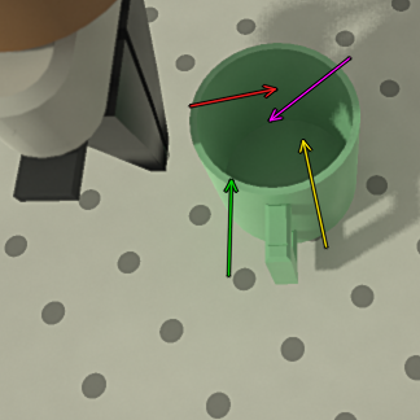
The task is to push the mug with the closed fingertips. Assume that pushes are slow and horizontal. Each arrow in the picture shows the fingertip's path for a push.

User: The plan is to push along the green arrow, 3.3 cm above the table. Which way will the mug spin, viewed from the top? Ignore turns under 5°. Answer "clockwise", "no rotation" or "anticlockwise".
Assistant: clockwise
